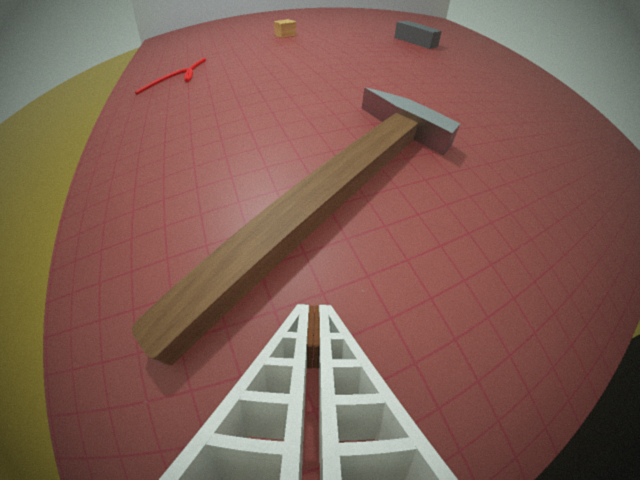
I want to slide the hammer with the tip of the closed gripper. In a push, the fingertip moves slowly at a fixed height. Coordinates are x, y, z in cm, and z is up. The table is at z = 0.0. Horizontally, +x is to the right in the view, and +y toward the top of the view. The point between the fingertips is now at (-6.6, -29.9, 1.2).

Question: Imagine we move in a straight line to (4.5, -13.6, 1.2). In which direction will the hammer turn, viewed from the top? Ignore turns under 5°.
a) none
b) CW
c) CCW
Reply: c

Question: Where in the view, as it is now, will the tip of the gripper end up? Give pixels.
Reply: (444, 126)

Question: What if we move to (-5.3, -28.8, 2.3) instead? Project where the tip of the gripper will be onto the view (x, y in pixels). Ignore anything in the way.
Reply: (347, 281)
